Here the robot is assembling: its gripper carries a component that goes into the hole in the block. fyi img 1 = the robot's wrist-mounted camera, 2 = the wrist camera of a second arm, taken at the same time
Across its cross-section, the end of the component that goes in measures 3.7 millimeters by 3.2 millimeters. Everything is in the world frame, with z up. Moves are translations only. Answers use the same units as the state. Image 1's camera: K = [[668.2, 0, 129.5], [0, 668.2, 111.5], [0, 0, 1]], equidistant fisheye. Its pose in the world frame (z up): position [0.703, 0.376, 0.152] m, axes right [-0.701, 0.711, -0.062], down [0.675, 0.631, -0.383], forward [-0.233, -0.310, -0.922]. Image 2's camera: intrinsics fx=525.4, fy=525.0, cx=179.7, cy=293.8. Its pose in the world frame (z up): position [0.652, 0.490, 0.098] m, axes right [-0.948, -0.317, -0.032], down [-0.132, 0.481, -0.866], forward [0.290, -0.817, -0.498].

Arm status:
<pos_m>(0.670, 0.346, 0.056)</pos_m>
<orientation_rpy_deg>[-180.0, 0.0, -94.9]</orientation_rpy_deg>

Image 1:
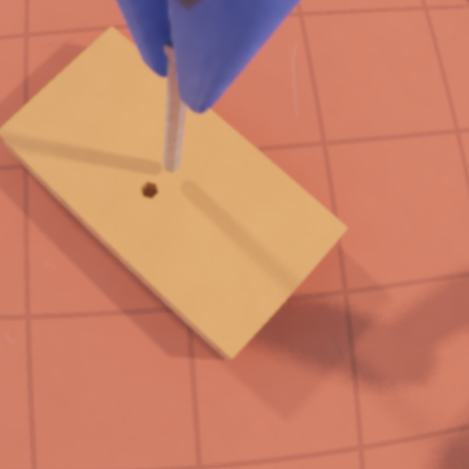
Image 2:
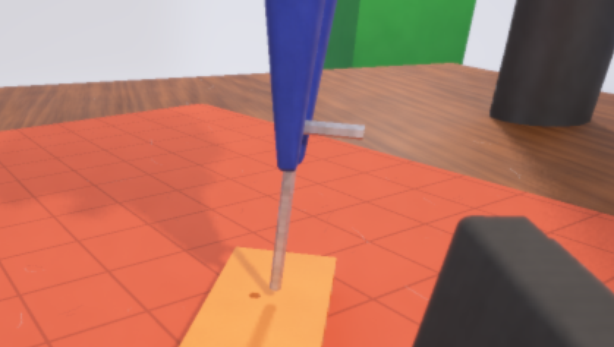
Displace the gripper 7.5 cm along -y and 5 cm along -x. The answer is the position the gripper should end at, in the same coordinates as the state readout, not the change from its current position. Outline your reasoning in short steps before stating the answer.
Now at (0.670, 0.346, 0.056)
Move by (-0.050, -0.075, 0.000)
x: 0.670 - 0.050 = 0.620
y: 0.346 - 0.075 = 0.271
z: 0.056 + 0.000 = 0.056
So: (0.620, 0.271, 0.056)

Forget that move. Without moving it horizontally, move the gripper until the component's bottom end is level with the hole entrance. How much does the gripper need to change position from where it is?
(0.000, 0.000, -0.004)
